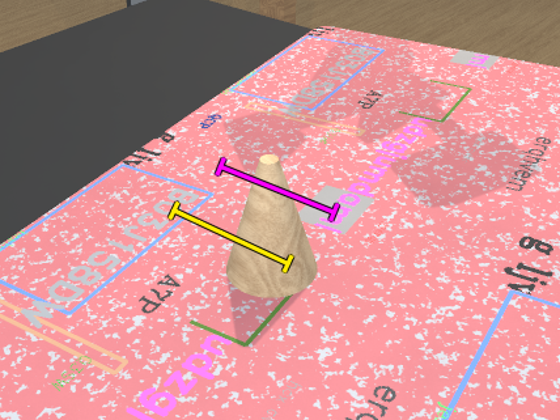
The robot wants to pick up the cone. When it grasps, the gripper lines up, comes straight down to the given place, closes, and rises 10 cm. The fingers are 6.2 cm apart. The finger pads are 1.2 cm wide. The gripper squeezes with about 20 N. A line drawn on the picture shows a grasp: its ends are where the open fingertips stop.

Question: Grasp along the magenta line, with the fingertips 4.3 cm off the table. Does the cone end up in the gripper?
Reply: Yes
